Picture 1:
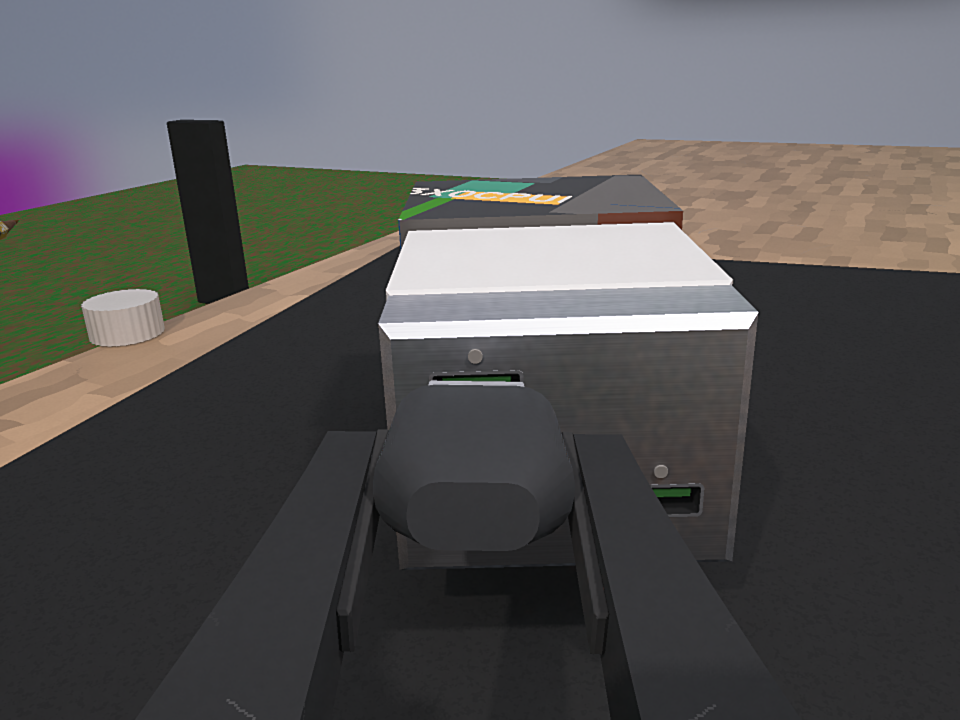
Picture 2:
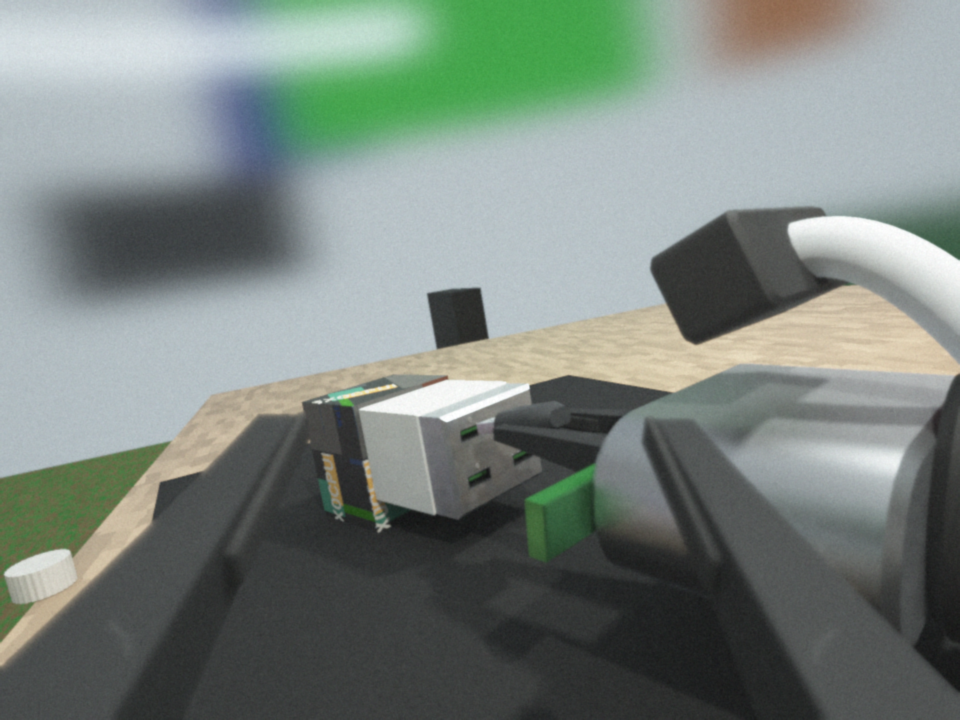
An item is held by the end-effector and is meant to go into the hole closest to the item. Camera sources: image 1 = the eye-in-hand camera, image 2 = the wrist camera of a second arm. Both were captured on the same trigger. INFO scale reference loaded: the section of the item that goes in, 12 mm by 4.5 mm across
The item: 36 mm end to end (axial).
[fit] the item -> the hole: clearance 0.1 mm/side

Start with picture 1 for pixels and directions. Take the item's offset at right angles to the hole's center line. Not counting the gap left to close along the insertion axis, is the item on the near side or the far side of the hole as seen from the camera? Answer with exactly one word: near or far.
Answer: near
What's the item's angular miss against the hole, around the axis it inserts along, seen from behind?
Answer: 2.7 degrees clockwise
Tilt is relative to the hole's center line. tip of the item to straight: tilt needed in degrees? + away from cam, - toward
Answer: -9.2°
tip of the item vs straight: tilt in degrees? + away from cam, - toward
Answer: +9.2°
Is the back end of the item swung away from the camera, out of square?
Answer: No
